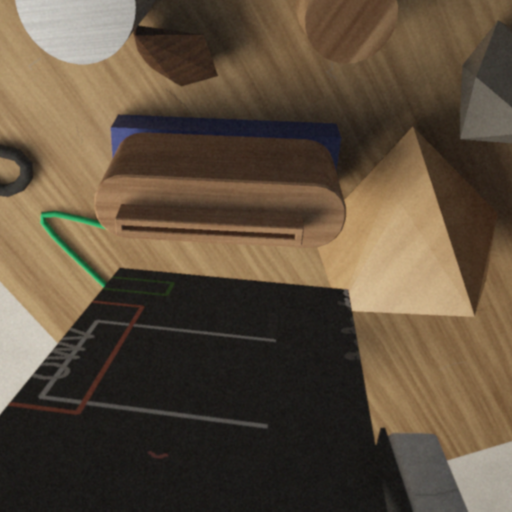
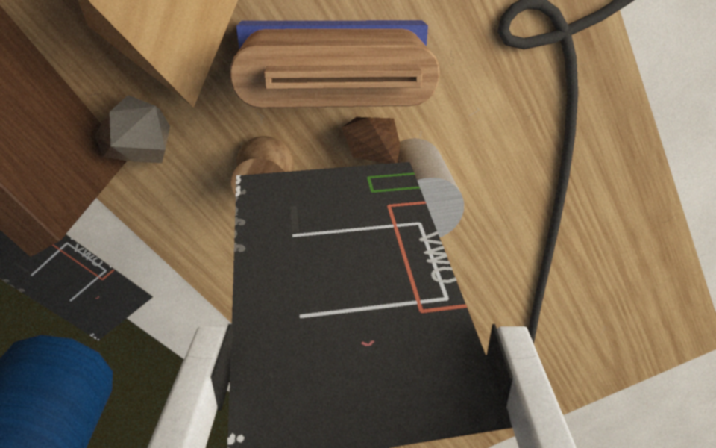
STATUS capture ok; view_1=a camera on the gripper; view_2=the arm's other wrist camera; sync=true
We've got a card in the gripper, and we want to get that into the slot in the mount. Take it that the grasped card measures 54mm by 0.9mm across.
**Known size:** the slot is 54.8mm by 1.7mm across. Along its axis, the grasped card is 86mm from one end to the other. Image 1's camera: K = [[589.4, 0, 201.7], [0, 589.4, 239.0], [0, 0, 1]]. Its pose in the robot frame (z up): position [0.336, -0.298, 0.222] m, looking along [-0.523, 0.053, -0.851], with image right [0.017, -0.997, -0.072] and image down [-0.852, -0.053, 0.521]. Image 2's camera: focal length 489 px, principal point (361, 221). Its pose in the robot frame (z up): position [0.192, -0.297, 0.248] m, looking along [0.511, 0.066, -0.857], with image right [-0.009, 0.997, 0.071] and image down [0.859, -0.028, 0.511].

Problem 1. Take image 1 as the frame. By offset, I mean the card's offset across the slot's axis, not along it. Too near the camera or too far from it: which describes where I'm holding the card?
Too near the camera.
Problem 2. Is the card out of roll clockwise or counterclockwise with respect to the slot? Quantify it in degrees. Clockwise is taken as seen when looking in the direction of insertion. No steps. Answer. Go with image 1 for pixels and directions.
Counterclockwise, 1 deg
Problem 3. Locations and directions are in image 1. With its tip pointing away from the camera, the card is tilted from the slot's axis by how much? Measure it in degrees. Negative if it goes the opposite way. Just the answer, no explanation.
12
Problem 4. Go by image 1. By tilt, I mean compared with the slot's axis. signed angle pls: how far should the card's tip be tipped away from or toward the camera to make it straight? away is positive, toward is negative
-12°
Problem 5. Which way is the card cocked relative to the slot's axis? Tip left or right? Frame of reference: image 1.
Right
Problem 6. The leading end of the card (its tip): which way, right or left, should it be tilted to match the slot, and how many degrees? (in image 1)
Left, 6°
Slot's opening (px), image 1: (208, 232)
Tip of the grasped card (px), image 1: (230, 279)
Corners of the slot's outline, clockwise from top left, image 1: (124, 225), (293, 234), (293, 239), (124, 230)
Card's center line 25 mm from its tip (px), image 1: (215, 328)
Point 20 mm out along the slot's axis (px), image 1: (203, 268)
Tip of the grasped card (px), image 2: (325, 169)
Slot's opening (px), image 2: (344, 80)
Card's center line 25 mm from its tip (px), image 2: (335, 224)
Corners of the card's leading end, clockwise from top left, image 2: (241, 174), (405, 161), (405, 164), (241, 177)
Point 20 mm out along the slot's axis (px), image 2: (346, 95)
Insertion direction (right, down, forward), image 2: [-0.07, -0.51, 0.86]
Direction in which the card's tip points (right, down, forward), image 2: [-0.16, -0.68, 0.71]
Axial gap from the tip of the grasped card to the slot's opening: 46.4 mm
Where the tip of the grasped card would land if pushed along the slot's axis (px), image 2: (324, 119)
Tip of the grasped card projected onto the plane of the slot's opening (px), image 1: (235, 190)
